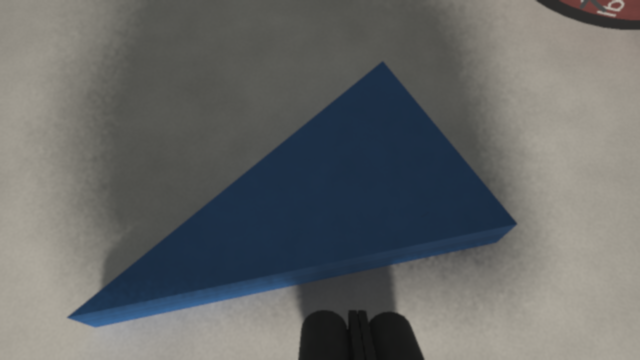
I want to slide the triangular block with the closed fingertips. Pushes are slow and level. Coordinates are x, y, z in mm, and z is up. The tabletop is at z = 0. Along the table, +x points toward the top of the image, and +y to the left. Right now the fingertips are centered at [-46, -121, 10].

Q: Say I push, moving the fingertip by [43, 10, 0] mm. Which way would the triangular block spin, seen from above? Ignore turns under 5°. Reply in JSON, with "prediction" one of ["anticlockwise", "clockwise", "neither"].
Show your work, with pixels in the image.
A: The push goes from [355, 338] to [315, 179].
In the image, it goes mostly up.
The center of mass is at [335, 197]. Projected to the push's height, it's at [335, 192].
The push's line passes left of the center of mass.
Pushing up, left of the center of mass, turns it clockwise.
Answer: {"prediction": "clockwise"}

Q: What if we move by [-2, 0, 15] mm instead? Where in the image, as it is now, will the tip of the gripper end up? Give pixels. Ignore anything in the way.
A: [363, 340]

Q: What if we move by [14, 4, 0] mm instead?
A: [336, 280]

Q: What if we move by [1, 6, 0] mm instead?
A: [331, 334]

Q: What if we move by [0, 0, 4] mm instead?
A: [357, 336]

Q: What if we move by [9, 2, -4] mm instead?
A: [344, 304]

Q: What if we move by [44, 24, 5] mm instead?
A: [263, 167]
